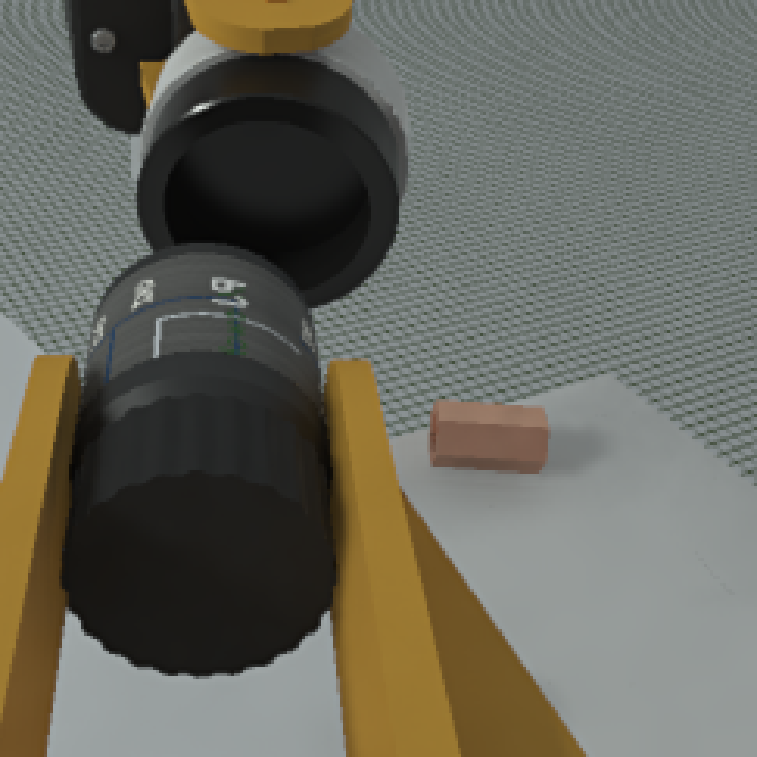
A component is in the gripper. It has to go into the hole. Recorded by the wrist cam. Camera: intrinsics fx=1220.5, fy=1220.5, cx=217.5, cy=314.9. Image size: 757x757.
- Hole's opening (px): (266, 212)
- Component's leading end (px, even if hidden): (203, 333)
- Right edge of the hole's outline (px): (368, 230)
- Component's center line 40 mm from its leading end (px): (199, 554)
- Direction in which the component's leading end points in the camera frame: [0.00, -0.52, 0.86]
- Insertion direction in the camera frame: [0.11, -0.62, 0.78]
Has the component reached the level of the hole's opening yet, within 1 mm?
No
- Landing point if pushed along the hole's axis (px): (227, 210)
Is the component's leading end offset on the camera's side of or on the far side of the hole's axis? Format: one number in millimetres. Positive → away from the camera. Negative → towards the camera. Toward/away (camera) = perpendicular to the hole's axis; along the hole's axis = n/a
0.7
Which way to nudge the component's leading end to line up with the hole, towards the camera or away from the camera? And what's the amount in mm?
Towards, 0.7 mm
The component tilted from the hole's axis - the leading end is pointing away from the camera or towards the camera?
Away
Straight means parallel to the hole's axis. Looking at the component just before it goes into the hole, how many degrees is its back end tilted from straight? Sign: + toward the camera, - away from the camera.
+8.1°
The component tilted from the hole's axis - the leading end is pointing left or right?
Left
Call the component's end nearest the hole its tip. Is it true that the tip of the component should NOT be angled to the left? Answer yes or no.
yes
